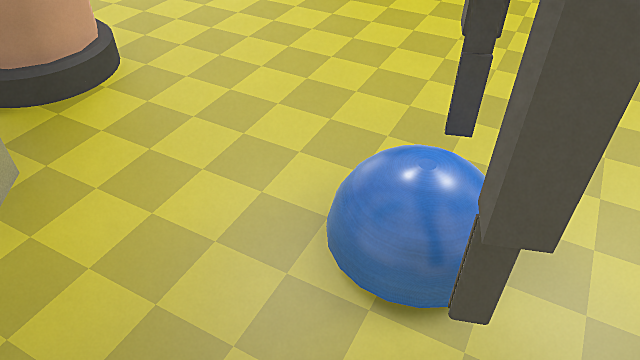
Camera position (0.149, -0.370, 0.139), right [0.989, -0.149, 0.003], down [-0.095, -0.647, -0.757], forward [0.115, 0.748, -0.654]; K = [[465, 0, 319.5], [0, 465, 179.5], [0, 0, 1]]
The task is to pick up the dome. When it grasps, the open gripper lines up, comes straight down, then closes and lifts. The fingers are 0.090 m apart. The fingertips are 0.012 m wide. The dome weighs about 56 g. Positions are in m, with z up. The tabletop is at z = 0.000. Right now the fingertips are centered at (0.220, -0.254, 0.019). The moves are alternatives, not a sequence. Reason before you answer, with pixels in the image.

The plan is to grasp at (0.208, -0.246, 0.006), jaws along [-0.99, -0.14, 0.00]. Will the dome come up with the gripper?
Open fingertips: (310, 241) and (516, 196)
Their height above the table: 0.006 m
Way in: clear.
The fingers overlap it by 0.030 m from their tips.
Width at the pads: 0.069 m
Once gripped, the pads press on it about 15° from head-on.
Weight: about 56 g
Center of mass: (418, 209), 0.002 m horizontally from the middle of where it's gripped
The pads can hold that.
Answer: Yes

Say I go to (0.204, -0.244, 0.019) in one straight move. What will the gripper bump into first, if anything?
Path of the gripper's tip: (462, 205) to (412, 191)
Height above the table: 0.019 m to 0.019 m
Nothing is in the way.
Answer: Nothing
